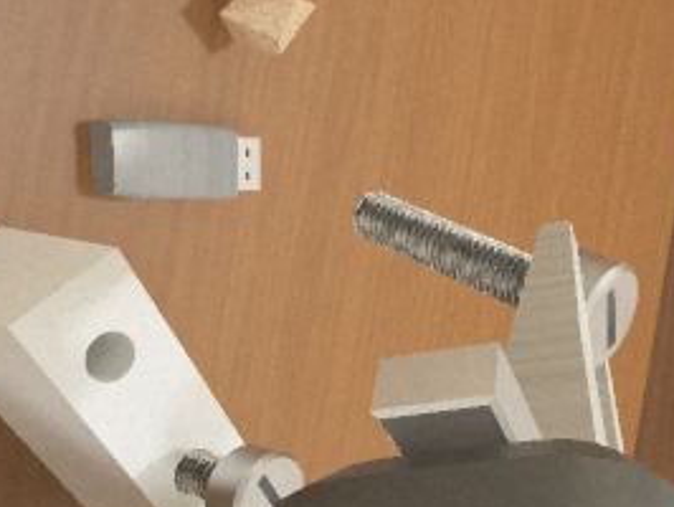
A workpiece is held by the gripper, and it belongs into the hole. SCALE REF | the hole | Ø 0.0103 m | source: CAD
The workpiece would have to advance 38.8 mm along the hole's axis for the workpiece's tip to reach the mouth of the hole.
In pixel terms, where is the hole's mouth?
(110, 356)

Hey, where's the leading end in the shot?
(370, 213)

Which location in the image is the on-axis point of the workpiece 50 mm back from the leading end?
(577, 305)

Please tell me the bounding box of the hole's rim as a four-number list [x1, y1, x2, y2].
[84, 330, 135, 382]

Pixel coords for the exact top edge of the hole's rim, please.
(116, 330)

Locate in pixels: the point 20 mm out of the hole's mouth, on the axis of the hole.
(182, 376)

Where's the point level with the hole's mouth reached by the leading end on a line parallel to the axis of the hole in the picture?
(228, 195)

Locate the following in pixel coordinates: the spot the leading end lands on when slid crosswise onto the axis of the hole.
(258, 396)

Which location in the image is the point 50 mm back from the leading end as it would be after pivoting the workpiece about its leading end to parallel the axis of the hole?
(601, 243)

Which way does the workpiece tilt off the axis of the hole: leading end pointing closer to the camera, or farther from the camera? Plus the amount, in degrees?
farther, 2°

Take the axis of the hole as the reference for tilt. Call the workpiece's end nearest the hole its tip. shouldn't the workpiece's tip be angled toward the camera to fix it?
yes

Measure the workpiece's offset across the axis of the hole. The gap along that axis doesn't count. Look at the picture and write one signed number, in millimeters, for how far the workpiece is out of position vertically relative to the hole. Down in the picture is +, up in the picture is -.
-37.1 mm

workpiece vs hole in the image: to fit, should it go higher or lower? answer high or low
low

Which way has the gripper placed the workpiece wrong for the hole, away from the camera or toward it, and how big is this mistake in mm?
Away from the camera, 19.2 mm.

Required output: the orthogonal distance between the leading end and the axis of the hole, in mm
41.8 mm
